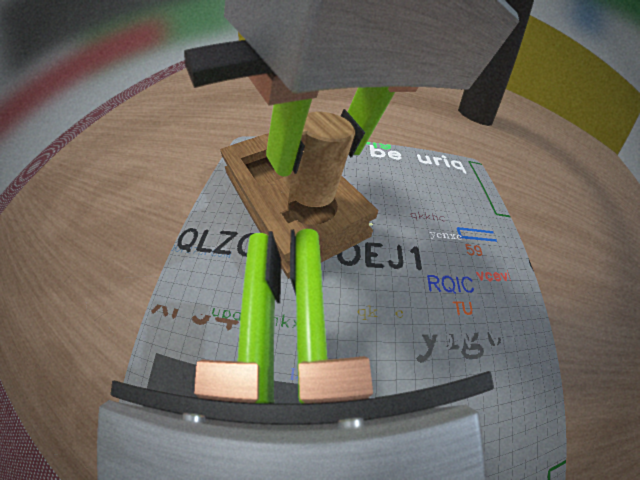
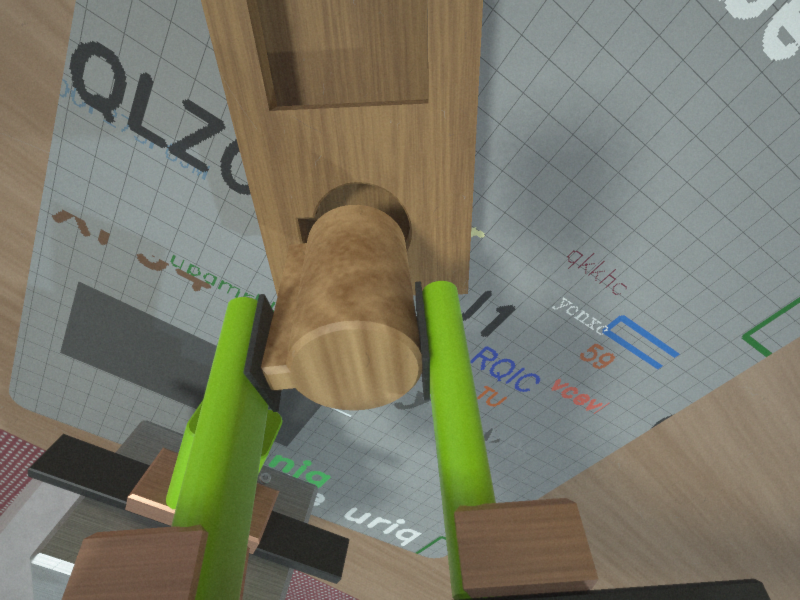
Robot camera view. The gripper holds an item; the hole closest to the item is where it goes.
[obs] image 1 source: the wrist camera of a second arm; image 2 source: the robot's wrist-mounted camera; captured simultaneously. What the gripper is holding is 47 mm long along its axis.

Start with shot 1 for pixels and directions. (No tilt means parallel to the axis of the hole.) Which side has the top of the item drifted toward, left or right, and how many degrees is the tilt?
Right, 8.9°
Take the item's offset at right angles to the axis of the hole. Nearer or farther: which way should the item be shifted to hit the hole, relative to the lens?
Nearer
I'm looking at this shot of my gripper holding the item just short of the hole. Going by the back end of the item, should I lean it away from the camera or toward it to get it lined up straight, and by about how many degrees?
Away from the camera, 3.5°
